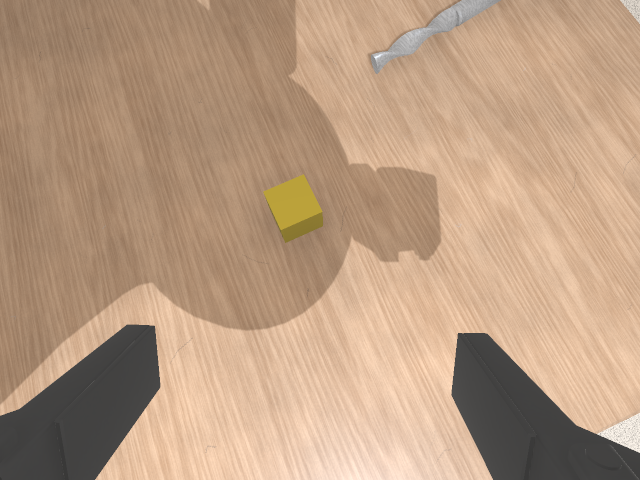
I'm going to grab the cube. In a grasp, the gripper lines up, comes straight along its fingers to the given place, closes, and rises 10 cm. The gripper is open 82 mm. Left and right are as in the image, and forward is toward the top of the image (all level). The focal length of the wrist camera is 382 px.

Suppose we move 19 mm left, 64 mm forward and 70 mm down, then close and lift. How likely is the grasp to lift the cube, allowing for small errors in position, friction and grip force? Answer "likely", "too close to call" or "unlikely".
likely

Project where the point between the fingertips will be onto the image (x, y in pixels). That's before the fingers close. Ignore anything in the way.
[276, 224]

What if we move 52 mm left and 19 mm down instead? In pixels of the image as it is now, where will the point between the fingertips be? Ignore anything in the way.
[148, 359]

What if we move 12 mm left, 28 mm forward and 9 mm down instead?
[270, 268]
